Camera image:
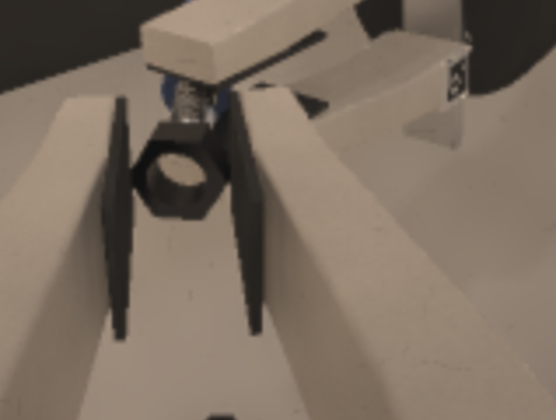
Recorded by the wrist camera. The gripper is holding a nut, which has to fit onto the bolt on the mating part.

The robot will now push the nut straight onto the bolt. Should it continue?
No. Tilt the nut's rear end 7° right, pivoting on its leading end. Shift the nut 4.2 mm farther from the camera. Then guide it straight on.
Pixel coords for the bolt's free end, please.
[188, 139]
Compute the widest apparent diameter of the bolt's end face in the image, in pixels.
46
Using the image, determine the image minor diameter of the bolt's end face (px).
41
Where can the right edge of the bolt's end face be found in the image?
[211, 143]
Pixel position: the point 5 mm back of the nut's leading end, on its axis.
[180, 172]
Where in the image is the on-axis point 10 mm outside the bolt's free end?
[184, 161]
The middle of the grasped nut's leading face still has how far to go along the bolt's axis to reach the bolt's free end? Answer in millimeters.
17.5 mm
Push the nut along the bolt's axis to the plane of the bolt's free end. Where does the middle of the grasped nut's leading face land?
[192, 122]
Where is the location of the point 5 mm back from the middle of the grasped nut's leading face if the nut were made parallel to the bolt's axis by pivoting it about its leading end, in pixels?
[184, 172]
